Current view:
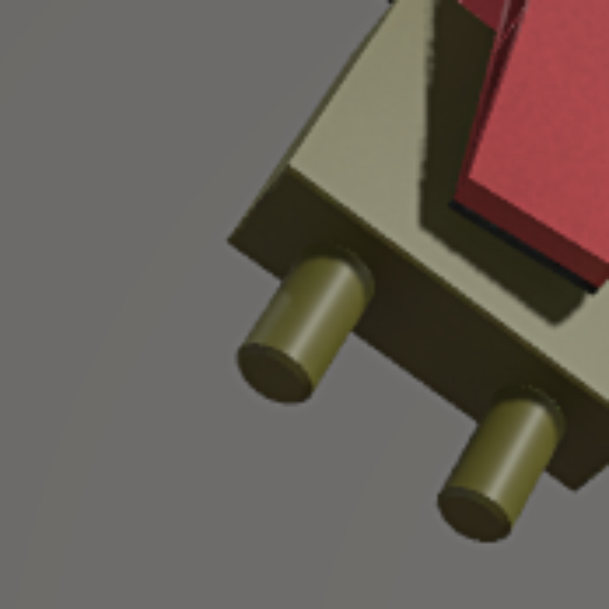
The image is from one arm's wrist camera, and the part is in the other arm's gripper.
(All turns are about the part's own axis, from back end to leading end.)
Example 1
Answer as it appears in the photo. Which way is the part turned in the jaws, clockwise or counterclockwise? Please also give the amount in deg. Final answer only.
clockwise, 5 degrees

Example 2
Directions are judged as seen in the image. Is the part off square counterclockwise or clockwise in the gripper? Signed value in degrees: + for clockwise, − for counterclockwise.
5
